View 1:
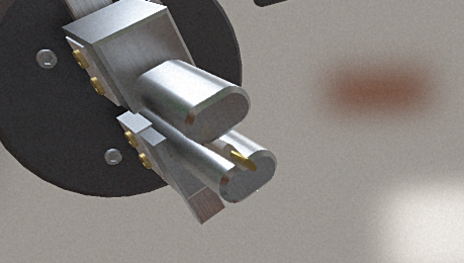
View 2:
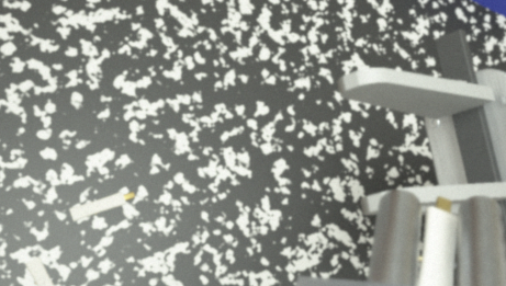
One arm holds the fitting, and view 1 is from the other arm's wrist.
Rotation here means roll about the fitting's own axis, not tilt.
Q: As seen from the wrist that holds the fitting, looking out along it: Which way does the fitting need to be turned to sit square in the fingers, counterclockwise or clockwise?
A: Counterclockwise
